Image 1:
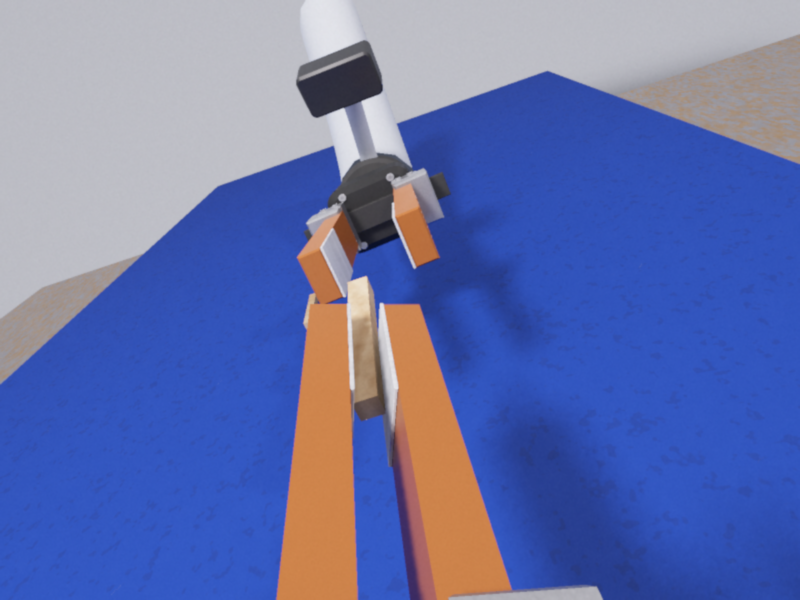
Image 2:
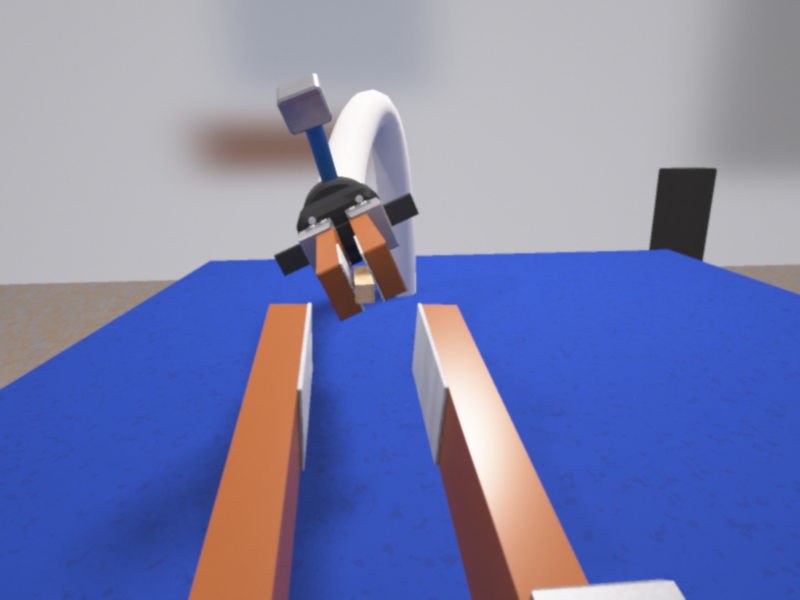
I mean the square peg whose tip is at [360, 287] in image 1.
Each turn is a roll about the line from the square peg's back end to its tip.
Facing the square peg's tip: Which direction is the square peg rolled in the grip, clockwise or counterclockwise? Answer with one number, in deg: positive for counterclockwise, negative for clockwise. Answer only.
-23

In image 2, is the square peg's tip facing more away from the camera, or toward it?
Toward

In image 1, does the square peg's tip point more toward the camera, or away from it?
Away

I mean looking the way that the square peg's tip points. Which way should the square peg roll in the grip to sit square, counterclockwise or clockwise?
Clockwise
